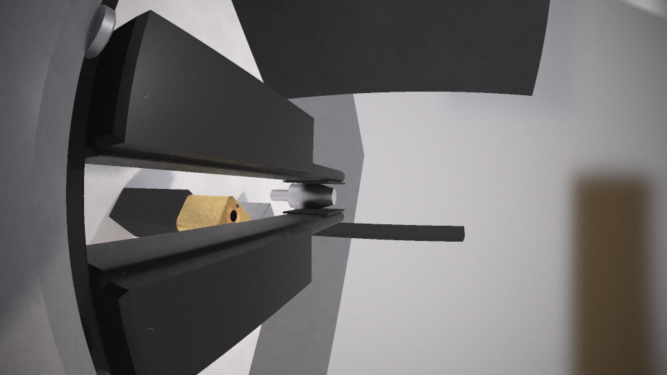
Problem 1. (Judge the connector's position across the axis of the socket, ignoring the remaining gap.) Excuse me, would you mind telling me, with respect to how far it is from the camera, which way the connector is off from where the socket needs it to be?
Too far from the camera
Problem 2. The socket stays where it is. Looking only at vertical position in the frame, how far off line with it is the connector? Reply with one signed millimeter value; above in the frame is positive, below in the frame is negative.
+11 mm
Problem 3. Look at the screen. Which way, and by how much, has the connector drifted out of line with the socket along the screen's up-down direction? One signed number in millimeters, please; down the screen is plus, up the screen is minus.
-11 mm
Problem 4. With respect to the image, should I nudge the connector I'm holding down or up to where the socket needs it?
down
